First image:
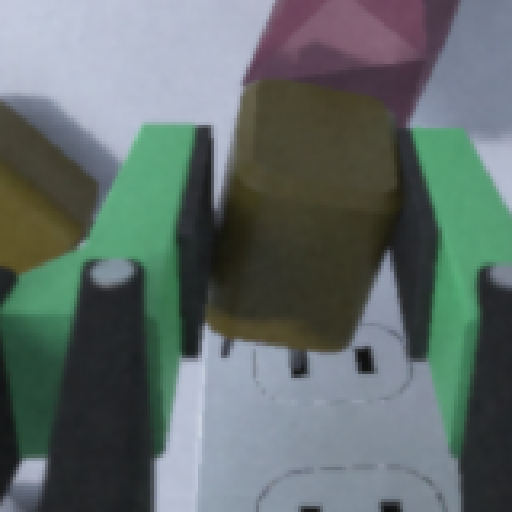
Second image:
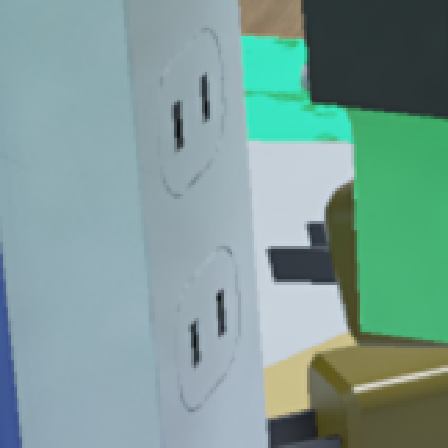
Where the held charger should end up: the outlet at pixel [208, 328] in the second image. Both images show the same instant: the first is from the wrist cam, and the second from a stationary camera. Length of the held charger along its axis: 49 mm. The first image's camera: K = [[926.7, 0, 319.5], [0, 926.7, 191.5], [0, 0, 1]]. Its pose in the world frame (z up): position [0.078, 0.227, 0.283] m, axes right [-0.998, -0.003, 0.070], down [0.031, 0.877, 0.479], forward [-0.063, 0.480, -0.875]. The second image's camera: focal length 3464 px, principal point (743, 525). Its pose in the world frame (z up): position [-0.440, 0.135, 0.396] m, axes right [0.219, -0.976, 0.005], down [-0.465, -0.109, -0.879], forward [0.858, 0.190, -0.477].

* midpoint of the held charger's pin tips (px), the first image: (260, 351)
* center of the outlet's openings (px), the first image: (332, 361)
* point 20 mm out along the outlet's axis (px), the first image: (333, 274)
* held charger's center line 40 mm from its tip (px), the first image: (310, 178)
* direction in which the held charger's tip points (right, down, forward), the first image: [-0.23, 0.76, 0.61]
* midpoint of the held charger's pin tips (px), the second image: (290, 251)
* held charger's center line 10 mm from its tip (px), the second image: (338, 252)
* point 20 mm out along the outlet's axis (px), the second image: (319, 339)
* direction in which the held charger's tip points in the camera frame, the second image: [-0.89, -0.04, 0.45]
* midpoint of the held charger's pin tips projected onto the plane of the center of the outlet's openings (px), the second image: (232, 246)
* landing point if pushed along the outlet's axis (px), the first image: (262, 397)

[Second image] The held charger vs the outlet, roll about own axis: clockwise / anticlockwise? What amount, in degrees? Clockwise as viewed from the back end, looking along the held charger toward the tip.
clockwise, 2 degrees

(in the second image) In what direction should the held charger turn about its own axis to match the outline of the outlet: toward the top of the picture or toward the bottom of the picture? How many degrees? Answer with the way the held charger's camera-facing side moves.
down, 2 degrees

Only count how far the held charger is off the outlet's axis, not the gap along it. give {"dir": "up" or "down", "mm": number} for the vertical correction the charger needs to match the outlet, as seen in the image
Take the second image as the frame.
{"dir": "down", "mm": 14.5}

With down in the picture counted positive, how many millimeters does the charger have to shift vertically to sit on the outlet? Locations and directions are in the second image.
14.5 mm

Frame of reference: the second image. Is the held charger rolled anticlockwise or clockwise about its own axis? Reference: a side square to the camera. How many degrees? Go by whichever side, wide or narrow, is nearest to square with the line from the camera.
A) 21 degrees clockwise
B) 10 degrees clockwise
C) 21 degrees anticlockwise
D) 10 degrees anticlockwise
C

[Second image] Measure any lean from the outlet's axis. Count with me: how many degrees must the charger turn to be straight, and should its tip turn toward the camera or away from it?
16 degrees, toward the camera.

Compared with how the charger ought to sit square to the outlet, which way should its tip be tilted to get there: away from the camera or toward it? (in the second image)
Toward it

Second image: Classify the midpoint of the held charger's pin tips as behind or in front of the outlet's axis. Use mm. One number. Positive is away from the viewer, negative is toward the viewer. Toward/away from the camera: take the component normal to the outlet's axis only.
8.1

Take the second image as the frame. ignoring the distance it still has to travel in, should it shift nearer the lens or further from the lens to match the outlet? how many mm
nearer the lens, 8.1 mm

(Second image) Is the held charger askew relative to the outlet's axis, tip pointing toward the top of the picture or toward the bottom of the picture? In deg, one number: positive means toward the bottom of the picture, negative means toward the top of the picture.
4

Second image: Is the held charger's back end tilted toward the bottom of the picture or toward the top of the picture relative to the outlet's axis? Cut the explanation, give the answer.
up
